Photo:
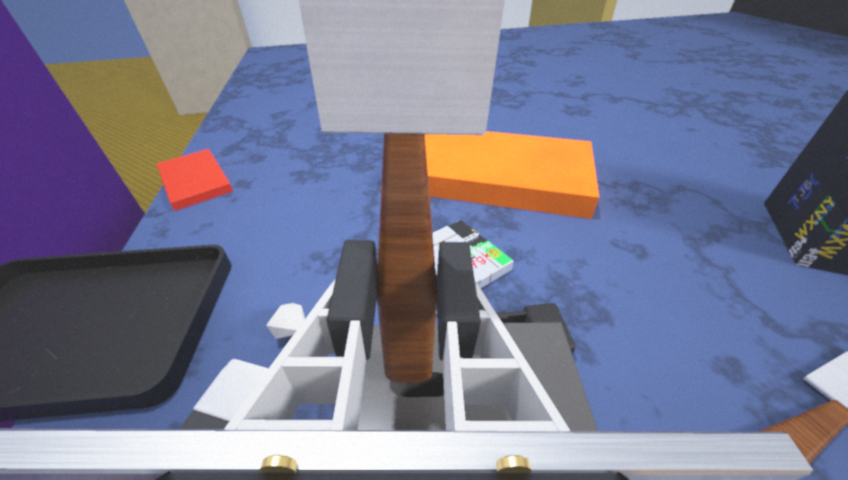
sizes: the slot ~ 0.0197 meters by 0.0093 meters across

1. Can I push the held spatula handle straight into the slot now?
No. Tilt the held spatula handle's tail end 2 degrees to the left, pivoting on its bottom. Shift the held spatula handle 5.0 mm to the right and 2.0 mm toward the viewer. Then push it straight in.
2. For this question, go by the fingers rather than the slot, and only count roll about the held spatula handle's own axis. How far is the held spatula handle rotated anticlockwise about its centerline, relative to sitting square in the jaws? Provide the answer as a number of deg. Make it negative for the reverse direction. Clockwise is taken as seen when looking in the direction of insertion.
0
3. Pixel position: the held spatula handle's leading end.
[408, 377]
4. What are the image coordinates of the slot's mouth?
[422, 384]
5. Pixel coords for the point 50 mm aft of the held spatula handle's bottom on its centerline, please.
[406, 286]
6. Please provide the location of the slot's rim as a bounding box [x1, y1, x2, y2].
[395, 372, 449, 397]
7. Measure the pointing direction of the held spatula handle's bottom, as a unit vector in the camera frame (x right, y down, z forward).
[-0.02, 0.74, 0.67]
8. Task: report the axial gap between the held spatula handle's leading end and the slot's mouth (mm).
2.3 mm
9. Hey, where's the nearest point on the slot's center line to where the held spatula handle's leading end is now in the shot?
[422, 381]
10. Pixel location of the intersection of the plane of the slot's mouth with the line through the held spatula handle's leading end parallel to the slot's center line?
[408, 380]
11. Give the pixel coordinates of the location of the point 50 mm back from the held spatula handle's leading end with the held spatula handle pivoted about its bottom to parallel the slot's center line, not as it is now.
[398, 285]
